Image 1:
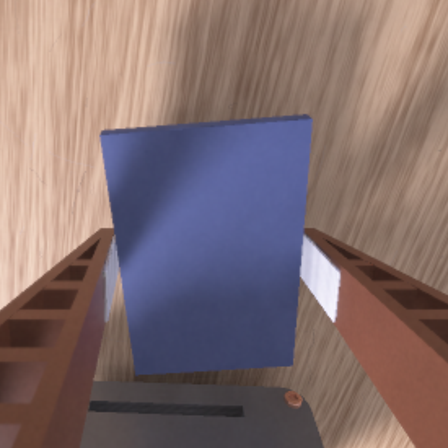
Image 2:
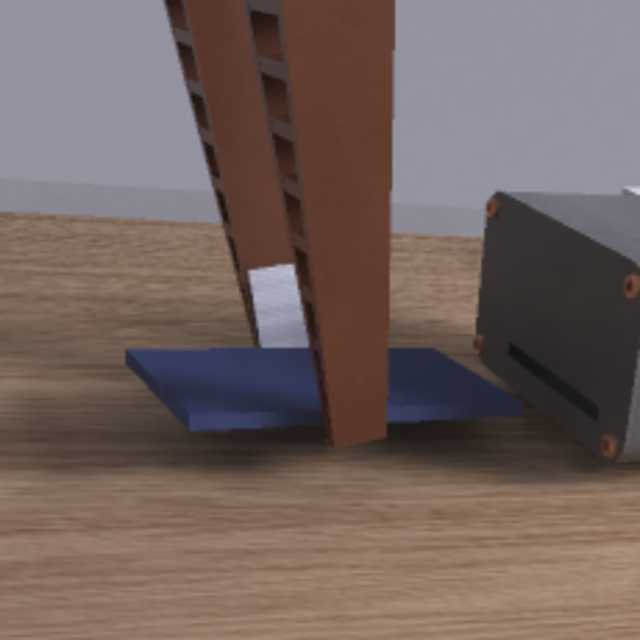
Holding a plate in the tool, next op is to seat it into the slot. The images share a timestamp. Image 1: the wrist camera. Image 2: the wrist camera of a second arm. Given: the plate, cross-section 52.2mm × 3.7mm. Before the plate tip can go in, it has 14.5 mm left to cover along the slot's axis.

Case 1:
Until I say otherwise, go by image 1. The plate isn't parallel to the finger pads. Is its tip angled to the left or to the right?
right
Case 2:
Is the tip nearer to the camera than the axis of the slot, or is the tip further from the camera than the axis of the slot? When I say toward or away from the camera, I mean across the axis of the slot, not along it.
further
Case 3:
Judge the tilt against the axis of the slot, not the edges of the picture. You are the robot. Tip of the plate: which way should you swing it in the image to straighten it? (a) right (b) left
b
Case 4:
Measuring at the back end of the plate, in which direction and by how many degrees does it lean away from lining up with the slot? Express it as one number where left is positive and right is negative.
+4°
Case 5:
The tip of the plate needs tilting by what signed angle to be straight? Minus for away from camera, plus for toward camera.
+3°
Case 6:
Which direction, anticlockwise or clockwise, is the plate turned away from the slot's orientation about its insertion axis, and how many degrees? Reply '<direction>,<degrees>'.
anticlockwise,3
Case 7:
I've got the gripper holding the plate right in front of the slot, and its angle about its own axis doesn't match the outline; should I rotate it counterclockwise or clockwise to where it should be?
Rotate it 3° clockwise.
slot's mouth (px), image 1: (165, 408)
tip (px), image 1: (213, 366)
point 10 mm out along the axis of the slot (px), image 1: (165, 387)
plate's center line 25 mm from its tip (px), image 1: (211, 309)
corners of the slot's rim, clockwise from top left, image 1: (90, 400), (243, 406), (244, 417), (87, 411)
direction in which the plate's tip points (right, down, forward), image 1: [0.08, 0.90, 0.42]
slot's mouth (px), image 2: (550, 379)
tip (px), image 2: (475, 379)
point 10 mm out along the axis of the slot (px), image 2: (517, 381)
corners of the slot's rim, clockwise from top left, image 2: (509, 341), (599, 407), (597, 422), (508, 355)
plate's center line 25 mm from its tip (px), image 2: (391, 381)
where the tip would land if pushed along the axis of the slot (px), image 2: (523, 377)
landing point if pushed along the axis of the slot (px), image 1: (211, 397)
